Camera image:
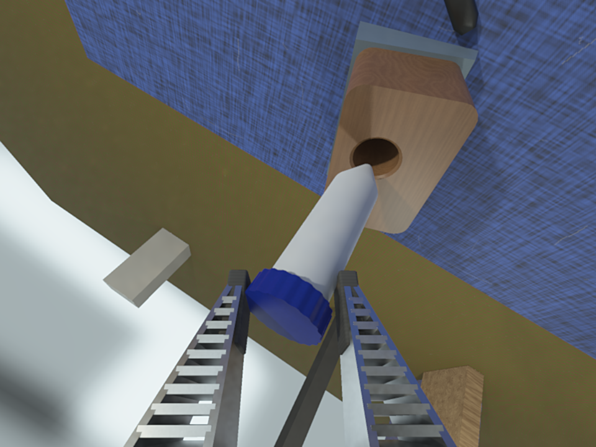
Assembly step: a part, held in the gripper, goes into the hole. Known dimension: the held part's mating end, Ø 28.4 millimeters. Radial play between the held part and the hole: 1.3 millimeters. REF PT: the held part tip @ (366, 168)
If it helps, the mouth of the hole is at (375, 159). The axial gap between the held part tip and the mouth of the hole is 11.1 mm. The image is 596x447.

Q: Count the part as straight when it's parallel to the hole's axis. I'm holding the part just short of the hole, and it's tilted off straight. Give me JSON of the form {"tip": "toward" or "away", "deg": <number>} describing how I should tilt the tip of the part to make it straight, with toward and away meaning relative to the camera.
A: {"tip": "toward", "deg": 5}
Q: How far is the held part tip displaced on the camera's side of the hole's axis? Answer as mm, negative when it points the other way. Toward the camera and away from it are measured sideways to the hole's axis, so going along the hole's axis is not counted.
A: 1
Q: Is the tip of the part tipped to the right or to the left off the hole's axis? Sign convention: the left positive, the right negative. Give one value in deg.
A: -13
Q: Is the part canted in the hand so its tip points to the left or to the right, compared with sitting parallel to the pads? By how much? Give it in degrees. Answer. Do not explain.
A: Right, 27°
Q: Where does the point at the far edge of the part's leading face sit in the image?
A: (366, 173)
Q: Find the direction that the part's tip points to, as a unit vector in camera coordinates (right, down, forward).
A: [0.46, -0.64, 0.61]
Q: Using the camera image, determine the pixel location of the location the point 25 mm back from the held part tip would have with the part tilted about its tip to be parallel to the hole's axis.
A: (363, 194)
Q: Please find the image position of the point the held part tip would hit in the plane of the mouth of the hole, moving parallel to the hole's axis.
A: (368, 158)
